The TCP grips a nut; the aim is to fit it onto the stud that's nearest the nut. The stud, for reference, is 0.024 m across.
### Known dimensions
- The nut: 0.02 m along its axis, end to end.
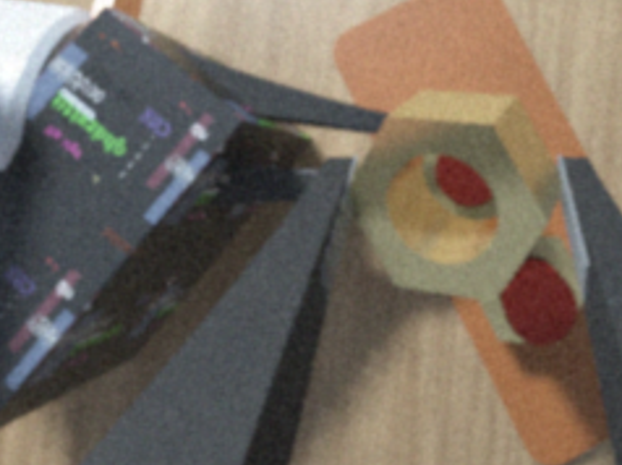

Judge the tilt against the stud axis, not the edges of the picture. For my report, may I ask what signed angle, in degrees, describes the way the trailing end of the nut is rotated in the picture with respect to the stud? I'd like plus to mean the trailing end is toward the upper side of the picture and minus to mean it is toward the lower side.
-22.6°

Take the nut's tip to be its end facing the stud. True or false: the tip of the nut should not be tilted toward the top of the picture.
True

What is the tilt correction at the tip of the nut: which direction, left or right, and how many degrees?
Left, 17.7°

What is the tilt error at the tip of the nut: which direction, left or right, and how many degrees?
Right, 17.7°

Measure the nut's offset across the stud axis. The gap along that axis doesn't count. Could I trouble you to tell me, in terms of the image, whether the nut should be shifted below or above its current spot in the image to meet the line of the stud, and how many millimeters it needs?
Above, 1.4 mm
